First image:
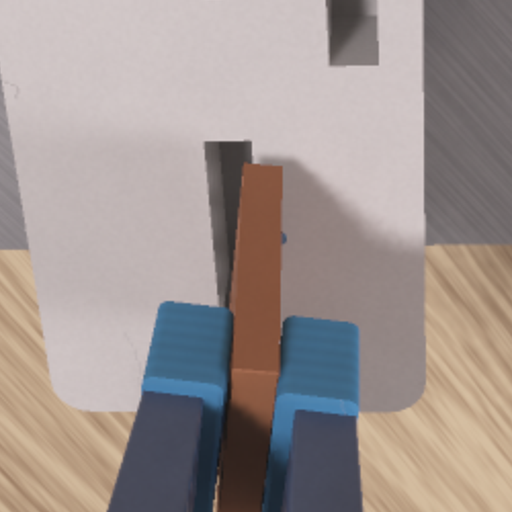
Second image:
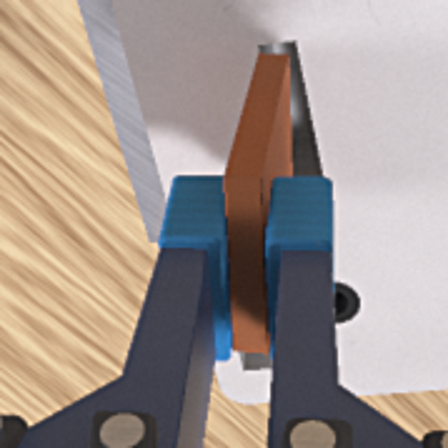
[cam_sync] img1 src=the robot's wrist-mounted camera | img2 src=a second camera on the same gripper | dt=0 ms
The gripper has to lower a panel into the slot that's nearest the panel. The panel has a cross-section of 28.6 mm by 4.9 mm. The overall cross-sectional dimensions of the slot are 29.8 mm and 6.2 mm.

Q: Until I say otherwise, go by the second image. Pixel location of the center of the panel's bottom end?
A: (276, 131)
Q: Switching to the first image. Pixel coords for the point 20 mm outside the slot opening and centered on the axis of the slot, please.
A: (222, 329)
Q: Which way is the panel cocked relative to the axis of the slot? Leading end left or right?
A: Left
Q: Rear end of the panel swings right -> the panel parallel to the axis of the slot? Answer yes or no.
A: No
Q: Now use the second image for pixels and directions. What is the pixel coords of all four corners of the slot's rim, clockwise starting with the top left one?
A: (258, 45), (295, 40), (326, 189), (291, 193)
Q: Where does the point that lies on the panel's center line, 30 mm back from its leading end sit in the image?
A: (253, 236)
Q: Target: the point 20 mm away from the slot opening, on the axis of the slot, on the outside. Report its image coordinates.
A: (287, 193)
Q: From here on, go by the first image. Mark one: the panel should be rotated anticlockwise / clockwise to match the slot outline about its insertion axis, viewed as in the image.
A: anticlockwise
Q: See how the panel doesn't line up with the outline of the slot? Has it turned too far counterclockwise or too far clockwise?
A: clockwise
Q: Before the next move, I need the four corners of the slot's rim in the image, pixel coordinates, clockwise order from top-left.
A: (203, 141), (251, 140), (265, 328), (220, 328)
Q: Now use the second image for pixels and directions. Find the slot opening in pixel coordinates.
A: (293, 119)
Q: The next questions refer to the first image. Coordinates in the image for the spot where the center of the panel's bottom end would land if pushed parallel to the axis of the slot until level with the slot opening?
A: (255, 238)
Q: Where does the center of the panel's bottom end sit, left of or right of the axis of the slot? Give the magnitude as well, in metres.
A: Right, 0.0026 m
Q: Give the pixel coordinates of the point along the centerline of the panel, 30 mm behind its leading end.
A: (246, 417)
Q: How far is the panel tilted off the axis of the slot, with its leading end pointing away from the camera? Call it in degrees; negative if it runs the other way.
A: -5
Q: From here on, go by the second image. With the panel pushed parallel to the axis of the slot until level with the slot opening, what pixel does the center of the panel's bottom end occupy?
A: (277, 121)
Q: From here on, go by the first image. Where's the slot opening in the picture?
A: (235, 238)
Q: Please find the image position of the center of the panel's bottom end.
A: (253, 251)
